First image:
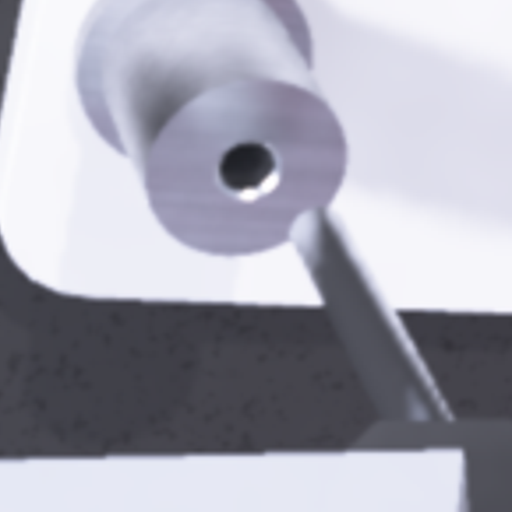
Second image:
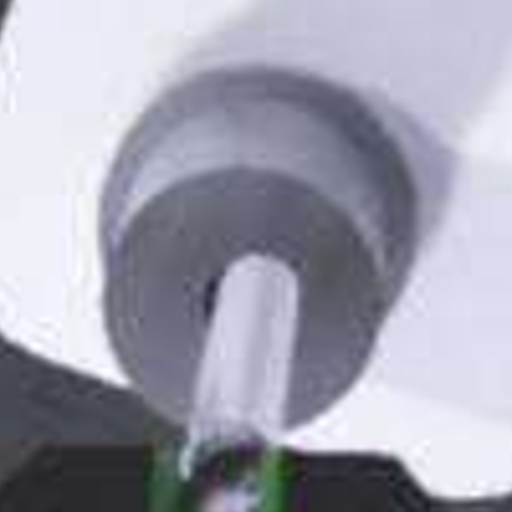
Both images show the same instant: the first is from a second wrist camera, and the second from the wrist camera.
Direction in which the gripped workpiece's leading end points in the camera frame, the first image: [-0.37, -0.48, 0.80]

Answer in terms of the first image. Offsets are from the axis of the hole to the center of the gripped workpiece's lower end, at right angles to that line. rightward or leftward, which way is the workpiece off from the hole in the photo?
rightward

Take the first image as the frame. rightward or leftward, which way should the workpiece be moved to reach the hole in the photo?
leftward
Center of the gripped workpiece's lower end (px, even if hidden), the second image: (259, 291)

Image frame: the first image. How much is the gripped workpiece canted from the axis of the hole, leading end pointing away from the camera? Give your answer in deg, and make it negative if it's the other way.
0

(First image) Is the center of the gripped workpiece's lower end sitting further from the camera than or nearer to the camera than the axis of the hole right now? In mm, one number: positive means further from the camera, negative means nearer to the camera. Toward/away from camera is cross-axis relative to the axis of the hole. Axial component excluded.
2.2
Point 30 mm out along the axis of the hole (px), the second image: (206, 478)
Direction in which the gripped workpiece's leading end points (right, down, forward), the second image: [-0.01, -0.16, 0.99]
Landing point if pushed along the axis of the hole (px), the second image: (266, 252)
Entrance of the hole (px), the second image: (241, 304)
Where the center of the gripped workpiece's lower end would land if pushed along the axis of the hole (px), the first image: (288, 175)
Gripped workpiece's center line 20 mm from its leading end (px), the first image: (395, 378)
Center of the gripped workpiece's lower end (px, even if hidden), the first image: (316, 228)
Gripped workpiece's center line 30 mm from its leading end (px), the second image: (227, 470)
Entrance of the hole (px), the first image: (248, 169)
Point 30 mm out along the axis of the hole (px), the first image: (357, 389)
